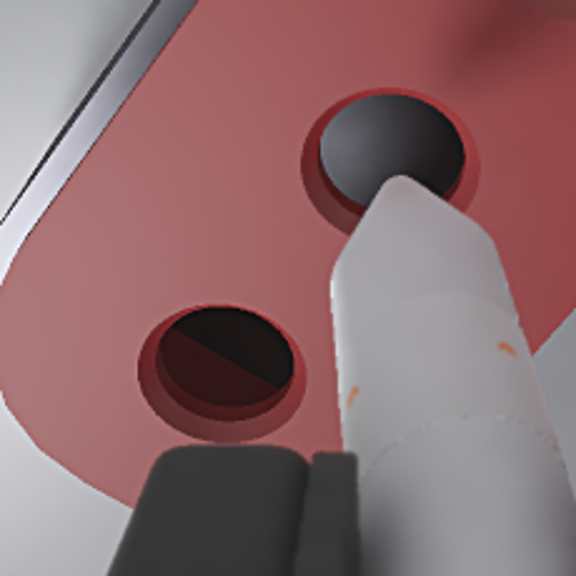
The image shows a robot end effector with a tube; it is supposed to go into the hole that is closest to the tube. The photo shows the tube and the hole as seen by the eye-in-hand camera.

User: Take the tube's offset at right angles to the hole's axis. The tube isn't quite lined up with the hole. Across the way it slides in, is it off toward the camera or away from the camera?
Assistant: toward

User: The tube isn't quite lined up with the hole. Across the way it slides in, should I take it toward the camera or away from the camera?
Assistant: away

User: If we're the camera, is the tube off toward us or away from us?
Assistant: toward us

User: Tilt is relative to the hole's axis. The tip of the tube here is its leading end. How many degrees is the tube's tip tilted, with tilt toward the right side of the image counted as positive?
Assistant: -10°

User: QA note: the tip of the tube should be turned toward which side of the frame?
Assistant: Right

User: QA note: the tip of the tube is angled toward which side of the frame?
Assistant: Left

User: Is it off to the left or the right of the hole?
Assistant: right

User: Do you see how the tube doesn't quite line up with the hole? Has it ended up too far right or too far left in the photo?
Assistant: It's ended up too far right.

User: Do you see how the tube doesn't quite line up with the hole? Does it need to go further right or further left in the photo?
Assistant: It needs to go further left.
